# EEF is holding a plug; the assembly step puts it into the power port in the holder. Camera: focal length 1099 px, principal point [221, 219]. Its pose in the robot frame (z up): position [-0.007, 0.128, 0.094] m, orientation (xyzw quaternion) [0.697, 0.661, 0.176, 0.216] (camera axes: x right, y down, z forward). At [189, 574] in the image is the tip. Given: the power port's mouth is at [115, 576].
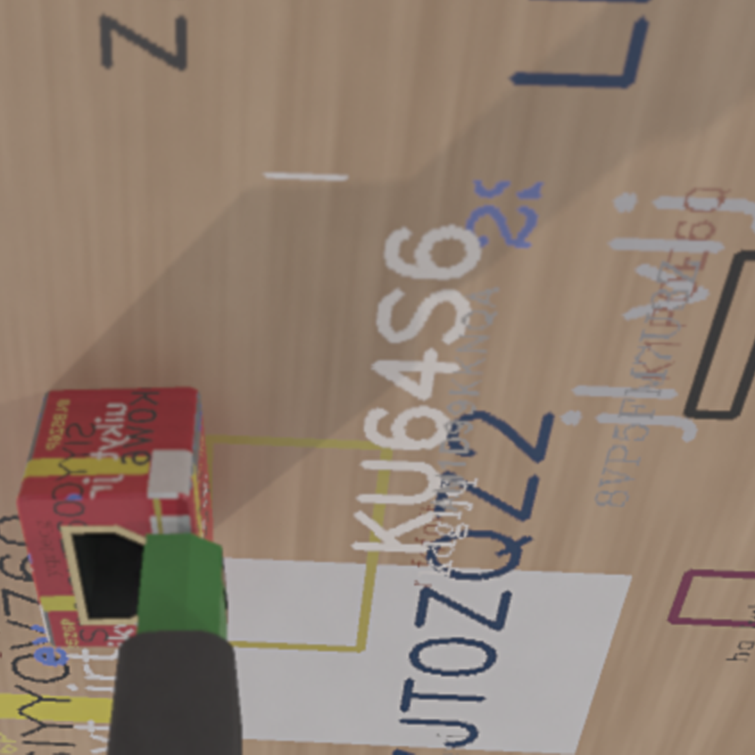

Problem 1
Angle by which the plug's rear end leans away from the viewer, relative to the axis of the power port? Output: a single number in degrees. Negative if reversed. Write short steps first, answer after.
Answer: If it were straight, the plug would be seen about 50° from end-on
It's seen about 53° from end-on
Its rear end leans 53 - 50 = 3° away from the viewer, so its tip points toward the viewer
Final answer: 3
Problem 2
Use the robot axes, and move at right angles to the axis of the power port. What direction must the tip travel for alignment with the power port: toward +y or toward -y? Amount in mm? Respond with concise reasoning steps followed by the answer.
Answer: Move to the right ≈ -8.2 mm, along [0.17, 0.98, 0.00]
Move away from the viewer ≈ 3.8 mm, along [0.98, -0.17, 0.00]
y: -8.2 × 0.98 + 3.8 × -0.17 = -8.7 mm
Final answer: -y, 8.7 mm
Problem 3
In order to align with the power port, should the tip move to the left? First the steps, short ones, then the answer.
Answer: Tip at [189, 574], power port at [115, 576]
Gap along the axis ≈ 1.8 mm
Pushed straight in, it lands at [190, 561]
Its miss has a component of 72.7 px to the right
Scale that way ≈ 8.87 px/mm
Offset = 72.7 / 8.87 = 8.2 mm
Final answer: yes
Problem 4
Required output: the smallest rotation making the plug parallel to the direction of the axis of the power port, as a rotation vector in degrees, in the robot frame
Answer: [1, -2, 0]
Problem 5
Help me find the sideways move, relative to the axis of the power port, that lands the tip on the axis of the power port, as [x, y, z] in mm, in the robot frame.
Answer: [2.3, -8.7, 0.0]
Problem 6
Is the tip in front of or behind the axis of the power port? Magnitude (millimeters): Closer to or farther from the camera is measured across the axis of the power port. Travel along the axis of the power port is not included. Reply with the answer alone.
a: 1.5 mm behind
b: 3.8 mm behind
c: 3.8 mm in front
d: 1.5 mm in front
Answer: c
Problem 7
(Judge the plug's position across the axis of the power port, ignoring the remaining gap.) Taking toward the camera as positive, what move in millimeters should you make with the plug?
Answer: -3.8 mm
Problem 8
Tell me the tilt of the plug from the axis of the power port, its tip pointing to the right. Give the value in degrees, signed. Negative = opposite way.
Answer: -1
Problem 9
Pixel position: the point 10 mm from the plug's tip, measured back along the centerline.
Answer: [184, 655]
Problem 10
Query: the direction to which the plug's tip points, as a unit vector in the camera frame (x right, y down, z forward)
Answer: [0.03, -0.57, 0.82]
